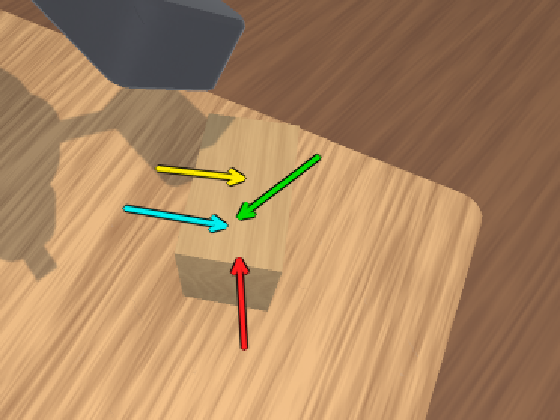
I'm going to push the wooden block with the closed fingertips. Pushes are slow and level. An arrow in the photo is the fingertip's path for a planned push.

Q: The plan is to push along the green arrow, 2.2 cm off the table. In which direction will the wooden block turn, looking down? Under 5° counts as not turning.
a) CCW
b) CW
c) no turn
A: a
